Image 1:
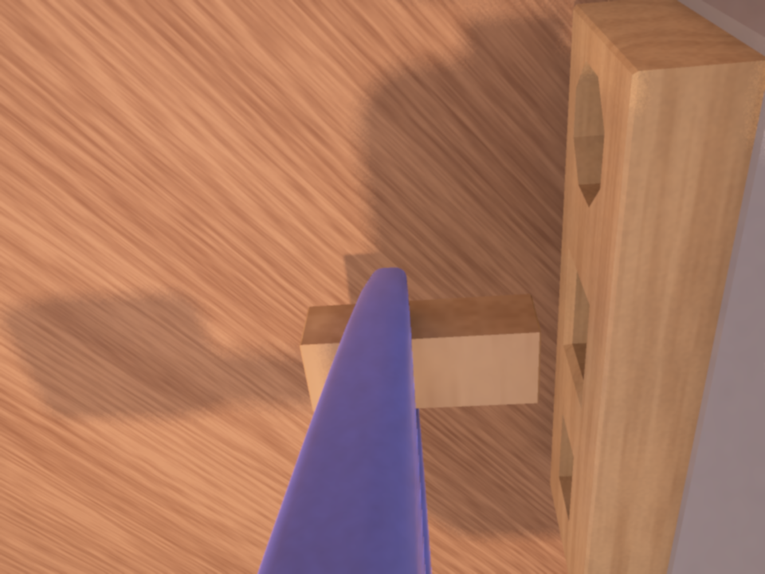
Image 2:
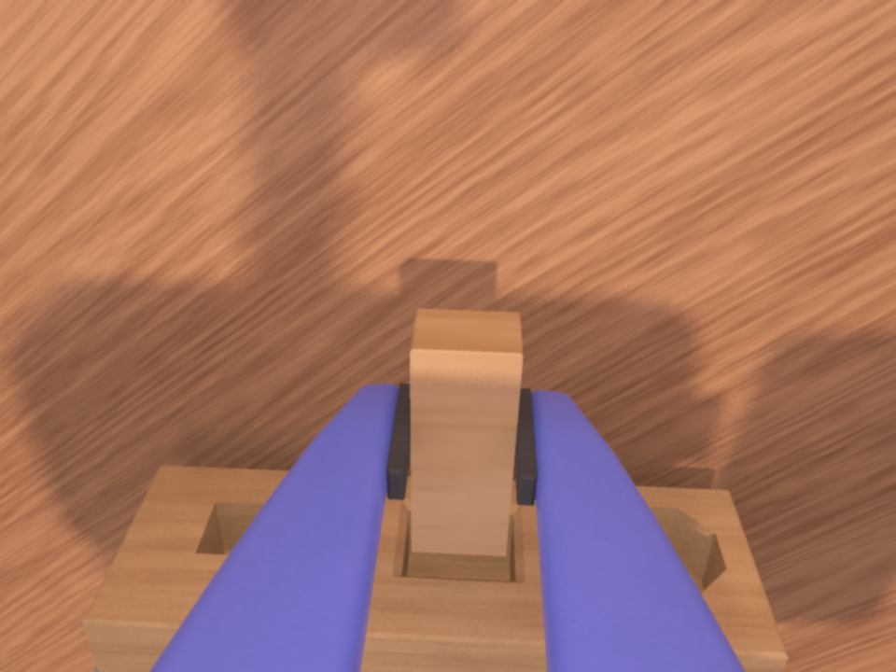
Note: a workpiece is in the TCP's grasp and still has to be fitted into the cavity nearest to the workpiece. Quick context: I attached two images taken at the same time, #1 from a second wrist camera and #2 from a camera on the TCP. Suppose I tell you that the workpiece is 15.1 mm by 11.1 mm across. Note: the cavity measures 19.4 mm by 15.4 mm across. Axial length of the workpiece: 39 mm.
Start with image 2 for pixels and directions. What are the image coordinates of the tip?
(459, 529)

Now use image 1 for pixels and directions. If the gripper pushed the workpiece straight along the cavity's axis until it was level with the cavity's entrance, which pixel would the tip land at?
(580, 345)

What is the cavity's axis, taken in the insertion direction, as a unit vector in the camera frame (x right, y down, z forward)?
[0.99, -0.06, -0.09]

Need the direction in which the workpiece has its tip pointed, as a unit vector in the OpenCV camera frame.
[0.99, -0.06, -0.09]

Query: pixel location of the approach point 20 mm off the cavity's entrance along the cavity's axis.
(461, 333)

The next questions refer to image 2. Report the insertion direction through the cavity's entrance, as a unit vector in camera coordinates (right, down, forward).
[-0.02, 0.84, 0.55]

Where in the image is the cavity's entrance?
(460, 538)

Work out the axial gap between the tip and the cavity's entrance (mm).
7.6 mm

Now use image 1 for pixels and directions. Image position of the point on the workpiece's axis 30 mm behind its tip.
(362, 356)

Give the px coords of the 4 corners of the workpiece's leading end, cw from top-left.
(531, 293), (541, 332), (539, 402), (530, 361)

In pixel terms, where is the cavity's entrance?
(574, 327)

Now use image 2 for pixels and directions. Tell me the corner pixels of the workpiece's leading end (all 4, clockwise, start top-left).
(416, 503), (504, 507), (505, 557), (411, 553)

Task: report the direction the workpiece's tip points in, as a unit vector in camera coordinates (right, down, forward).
[-0.02, 0.84, 0.55]

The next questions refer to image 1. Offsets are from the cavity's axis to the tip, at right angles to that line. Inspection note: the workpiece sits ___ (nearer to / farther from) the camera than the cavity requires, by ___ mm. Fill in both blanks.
Nearer to, 3.9 mm

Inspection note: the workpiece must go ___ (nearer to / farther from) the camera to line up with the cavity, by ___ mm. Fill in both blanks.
Farther from, 3.9 mm

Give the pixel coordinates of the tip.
(535, 348)

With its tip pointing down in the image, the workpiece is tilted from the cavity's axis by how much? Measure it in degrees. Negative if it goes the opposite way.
0

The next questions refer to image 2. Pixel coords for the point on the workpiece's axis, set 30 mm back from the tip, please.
(465, 384)

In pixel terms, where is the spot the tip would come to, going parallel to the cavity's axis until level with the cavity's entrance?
(458, 560)

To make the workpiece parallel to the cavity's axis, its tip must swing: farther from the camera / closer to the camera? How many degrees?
0°

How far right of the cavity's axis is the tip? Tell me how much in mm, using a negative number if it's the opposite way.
-0.1
